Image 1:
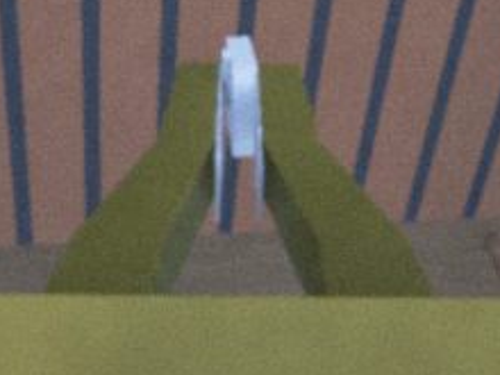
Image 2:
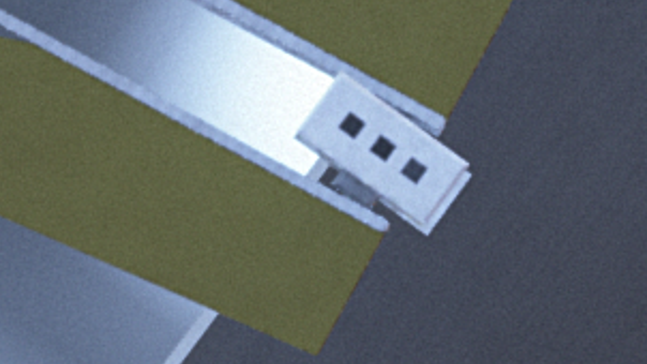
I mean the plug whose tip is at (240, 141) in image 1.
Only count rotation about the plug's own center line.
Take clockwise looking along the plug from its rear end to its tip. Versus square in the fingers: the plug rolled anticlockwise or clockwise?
Anticlockwise

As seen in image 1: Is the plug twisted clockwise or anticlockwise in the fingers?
Anticlockwise
